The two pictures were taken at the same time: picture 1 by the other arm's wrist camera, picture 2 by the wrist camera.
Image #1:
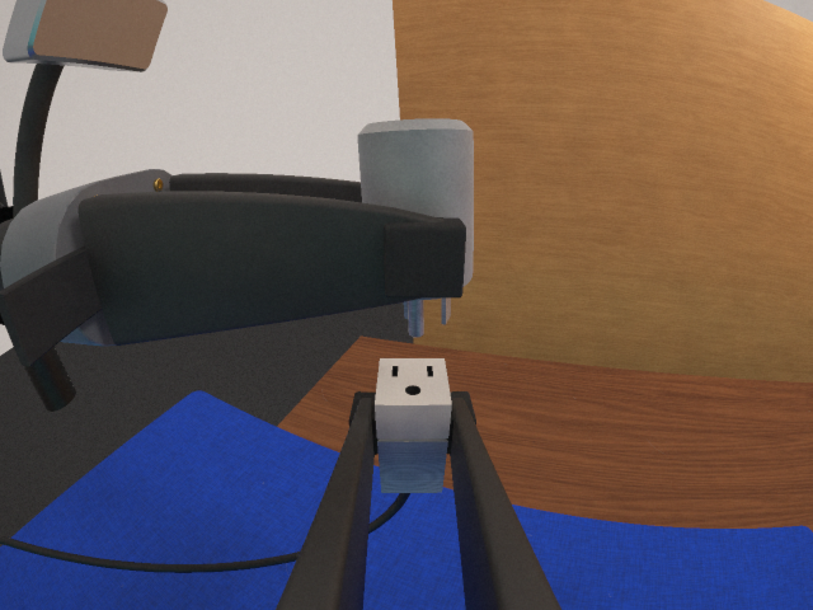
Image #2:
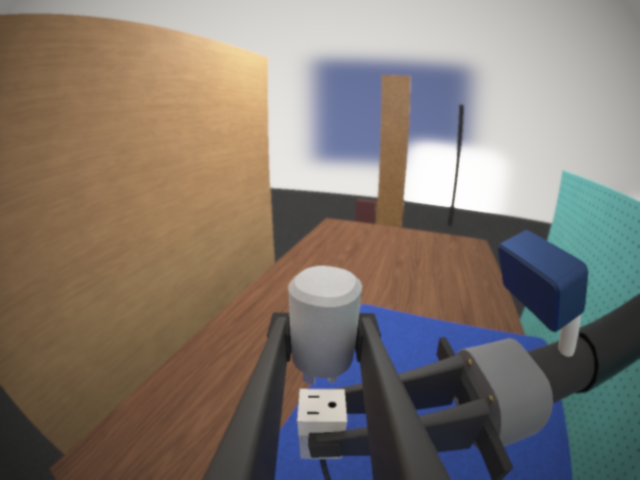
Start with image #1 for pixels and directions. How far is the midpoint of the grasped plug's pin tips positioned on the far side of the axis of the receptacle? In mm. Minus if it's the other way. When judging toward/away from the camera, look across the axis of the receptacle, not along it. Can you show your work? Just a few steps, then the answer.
Image #1: tip at (422, 325), receptacle at (412, 379)
Image #2: tip at (322, 377), receptacle at (322, 404)
Let g be the gap along the axis, d the offset away from image #1's camera, and s the offset to the right in image #1
s ≈ 3.0 mm
In image #1 it looks 17.4 mm out along the axis: 0.8 g + 0.6 d - 0.01 s = 17.4
In image #2 it looks -0.3 mm across the axis (right is positive): -1.0 d + 0.02 s = -0.3
Solving: g = 21.5 mm, d = 0.4 mm
So: 0.4
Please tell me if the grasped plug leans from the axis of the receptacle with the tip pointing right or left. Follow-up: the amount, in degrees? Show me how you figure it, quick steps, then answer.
Tip at (422, 325)
50 mm back along its center line: (417, 165)
If it were straight, that would be at (425, 164)
The difference has a component of 8.2 px left
At about 3.64 px/mm, that's 8.2 / 3.64 = 2.3 mm
Its rear end leans asin(2.3 / 50) = 3° that way, so its tip points right
So: 3 degrees right
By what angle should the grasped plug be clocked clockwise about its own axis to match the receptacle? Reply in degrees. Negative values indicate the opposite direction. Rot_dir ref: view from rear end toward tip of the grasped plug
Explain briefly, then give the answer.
Across its tip, its midline runs from (402, 322) to (444, 328)
Matched to the receptacle, that would run from (400, 326) to (444, 324)
So it's rolled about 21° clockwise
So: -21
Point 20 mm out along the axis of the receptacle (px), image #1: (413, 330)
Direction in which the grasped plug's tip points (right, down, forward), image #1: [0.05, 0.90, 0.43]
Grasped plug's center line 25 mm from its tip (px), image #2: (323, 344)
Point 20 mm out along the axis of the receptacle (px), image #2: (322, 383)
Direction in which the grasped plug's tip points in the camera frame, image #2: [-0.02, 0.93, 0.37]
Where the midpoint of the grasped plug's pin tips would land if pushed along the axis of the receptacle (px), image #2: (321, 400)
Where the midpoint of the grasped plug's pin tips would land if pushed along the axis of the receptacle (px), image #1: (421, 379)
